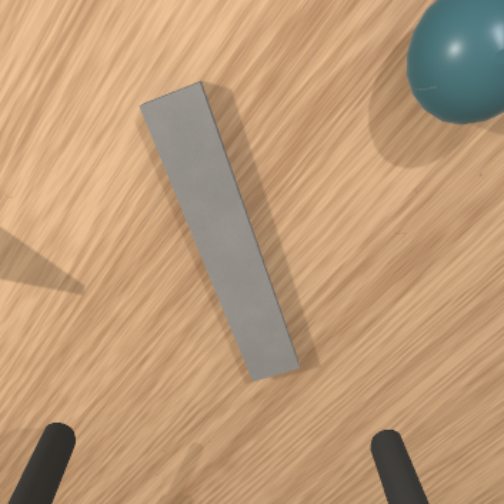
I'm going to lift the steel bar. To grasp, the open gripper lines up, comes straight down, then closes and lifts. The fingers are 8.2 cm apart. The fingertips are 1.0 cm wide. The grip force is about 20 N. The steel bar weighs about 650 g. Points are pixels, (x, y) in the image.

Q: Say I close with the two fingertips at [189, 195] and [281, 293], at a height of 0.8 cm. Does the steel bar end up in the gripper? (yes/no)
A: no
